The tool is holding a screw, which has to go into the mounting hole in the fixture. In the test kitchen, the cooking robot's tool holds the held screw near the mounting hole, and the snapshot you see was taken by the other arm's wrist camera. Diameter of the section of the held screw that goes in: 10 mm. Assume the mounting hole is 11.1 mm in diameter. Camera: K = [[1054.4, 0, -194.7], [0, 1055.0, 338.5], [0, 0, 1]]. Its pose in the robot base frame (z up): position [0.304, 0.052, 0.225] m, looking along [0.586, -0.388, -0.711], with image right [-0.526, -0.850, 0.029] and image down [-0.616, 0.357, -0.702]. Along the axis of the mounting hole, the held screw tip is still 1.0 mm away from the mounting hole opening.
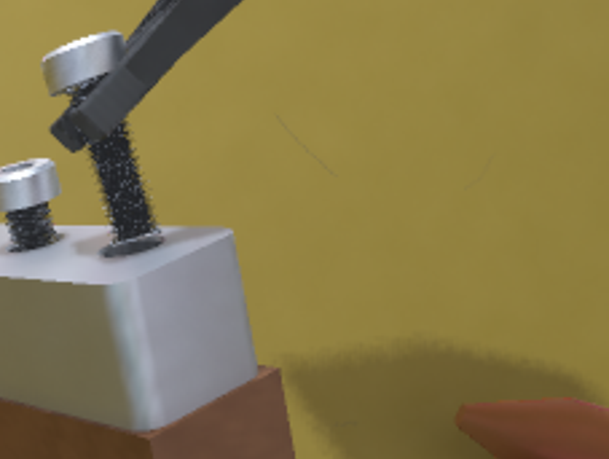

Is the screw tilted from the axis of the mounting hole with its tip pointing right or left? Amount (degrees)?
right, 5°
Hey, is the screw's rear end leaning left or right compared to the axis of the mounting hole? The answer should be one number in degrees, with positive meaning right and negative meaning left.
-5
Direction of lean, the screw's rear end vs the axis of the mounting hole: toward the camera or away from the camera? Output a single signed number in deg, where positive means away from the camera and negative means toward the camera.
+11
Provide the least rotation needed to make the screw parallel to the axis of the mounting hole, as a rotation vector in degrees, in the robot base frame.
[-3, -11, 2]
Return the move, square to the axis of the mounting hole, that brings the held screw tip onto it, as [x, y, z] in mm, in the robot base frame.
[0.8, 0.9, -0.6]
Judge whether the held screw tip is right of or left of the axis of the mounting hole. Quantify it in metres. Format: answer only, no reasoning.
right, 0.0014 m
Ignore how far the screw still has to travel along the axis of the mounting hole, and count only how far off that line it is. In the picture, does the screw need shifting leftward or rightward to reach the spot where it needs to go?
It needs shifting leftward.
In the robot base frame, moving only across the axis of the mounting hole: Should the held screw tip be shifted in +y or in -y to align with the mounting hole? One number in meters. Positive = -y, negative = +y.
-0.0009
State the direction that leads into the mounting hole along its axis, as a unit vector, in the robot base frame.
[-0.57, 0.00, -0.82]
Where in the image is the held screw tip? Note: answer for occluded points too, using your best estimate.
(137, 239)
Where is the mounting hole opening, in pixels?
(130, 246)
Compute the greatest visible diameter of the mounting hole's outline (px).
62 px
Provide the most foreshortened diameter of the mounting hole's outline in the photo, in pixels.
14 px
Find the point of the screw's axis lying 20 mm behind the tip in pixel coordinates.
(106, 137)
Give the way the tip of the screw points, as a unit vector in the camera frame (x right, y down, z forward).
[0.30, 0.95, 0.05]
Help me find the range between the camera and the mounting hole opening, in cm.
20.9 cm
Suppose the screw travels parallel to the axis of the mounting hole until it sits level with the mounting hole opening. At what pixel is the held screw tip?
(138, 244)
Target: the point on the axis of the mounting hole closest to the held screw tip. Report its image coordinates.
(129, 240)
